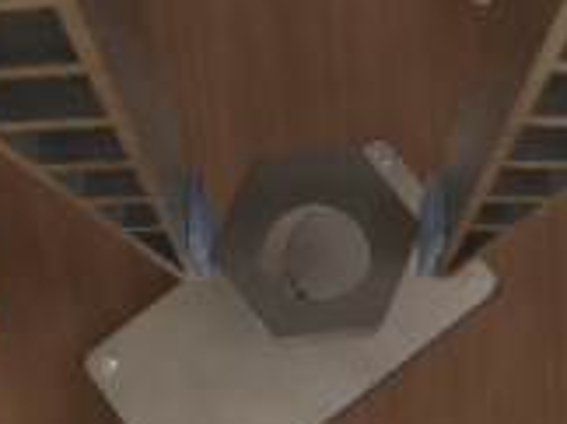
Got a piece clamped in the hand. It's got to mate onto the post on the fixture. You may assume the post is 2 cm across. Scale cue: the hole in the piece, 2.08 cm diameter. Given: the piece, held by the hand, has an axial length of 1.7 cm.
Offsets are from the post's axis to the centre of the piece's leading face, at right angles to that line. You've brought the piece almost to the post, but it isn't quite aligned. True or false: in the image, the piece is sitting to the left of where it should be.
True

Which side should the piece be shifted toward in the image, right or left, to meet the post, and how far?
Right, 3.6 mm

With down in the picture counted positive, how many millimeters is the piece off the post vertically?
3.3 mm

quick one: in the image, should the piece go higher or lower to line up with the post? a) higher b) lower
a
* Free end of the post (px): (333, 252)
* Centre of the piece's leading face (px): (315, 258)
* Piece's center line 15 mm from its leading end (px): (316, 241)
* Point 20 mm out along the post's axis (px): (335, 229)

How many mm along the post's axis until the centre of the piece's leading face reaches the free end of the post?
Can't tell exactly when looking along the axis: about 0 to 17 mm. A side view would help.
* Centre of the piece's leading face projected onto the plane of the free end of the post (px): (315, 268)
